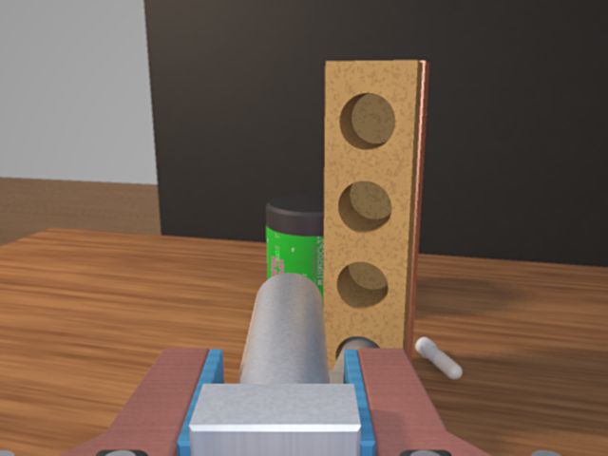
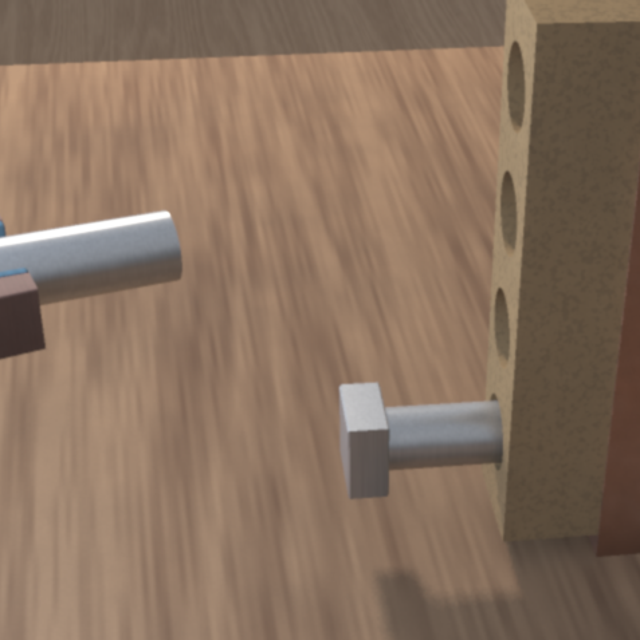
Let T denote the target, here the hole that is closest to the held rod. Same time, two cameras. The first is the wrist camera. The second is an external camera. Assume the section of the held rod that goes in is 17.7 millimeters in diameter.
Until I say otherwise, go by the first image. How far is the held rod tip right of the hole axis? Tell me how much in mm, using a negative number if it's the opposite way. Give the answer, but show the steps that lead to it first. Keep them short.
Leading end at (289,304), hole at (364,207)
Gap along the axis ≈ 85.0 mm
Pushed straight in, it lands at (352,224)
Its miss has a component of 11.8 px left
Scale that way ≈ 2.44 px/mm
Offset = 11.8 / 2.44 = 4.8 mm
Answer: -4.8

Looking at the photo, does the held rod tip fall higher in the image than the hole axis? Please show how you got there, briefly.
Leading end at (289,304), hole at (364,207)
Gap along the axis ≈ 85.0 mm
Pushed straight in, it lands at (352,224)
Its miss has a component of 17.8 px down in the image
Scale that way ≈ 2.39 px/mm
Offset = 17.8 / 2.39 = 7.4 mm
Answer: No
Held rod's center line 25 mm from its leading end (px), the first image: (286,350)
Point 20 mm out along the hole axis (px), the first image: (355,219)
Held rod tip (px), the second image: (171,245)
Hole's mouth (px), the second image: (508,213)
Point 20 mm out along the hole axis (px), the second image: (431,217)
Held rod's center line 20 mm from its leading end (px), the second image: (92,259)
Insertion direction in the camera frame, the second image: [0.98, -0.07, 0.16]
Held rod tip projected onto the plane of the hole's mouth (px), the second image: (503,231)
